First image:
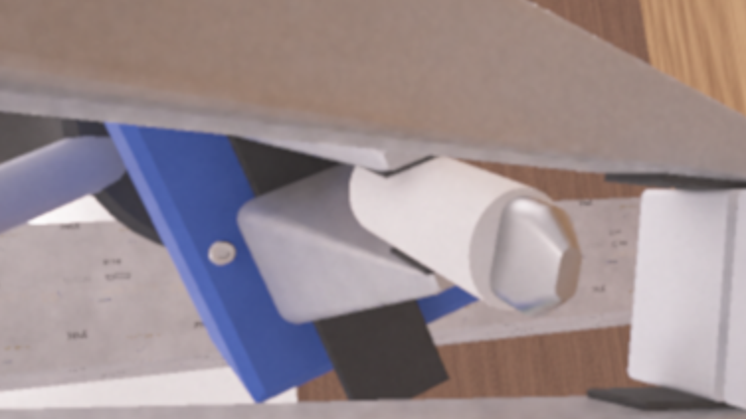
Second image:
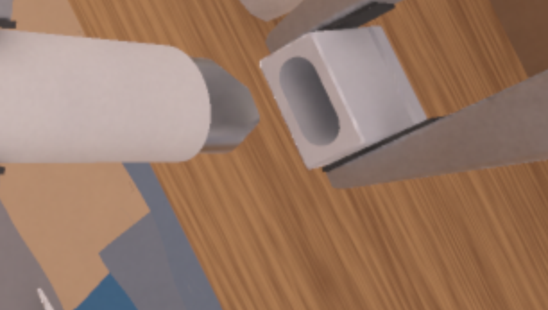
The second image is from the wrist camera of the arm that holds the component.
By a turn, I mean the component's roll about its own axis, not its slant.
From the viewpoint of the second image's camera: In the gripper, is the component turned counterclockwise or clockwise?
counterclockwise

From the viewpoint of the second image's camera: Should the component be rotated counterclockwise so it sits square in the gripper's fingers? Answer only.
no

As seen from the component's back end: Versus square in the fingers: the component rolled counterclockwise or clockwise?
counterclockwise
